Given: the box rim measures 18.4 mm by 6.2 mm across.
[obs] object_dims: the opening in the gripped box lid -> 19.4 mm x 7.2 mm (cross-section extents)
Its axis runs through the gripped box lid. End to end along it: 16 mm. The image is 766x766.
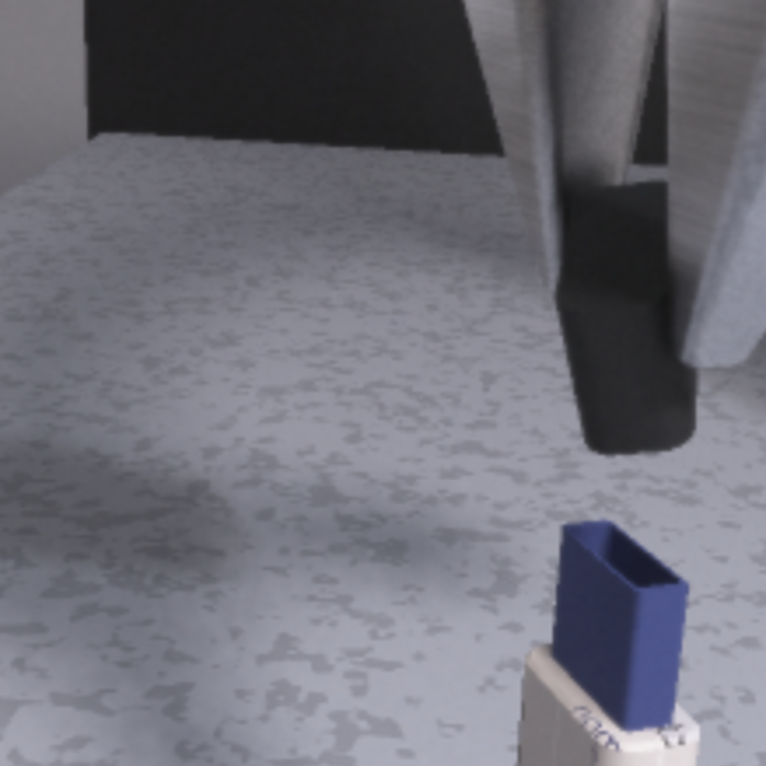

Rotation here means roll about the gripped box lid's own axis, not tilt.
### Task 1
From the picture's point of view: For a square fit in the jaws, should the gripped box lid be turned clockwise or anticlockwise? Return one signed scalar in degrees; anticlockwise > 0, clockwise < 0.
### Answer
33.6
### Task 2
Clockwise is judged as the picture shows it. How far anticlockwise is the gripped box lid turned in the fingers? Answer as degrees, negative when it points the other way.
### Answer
-33.6
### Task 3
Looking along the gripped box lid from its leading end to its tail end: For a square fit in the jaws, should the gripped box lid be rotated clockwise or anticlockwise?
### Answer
Clockwise
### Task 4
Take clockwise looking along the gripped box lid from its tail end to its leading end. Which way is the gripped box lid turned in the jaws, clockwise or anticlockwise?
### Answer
Clockwise
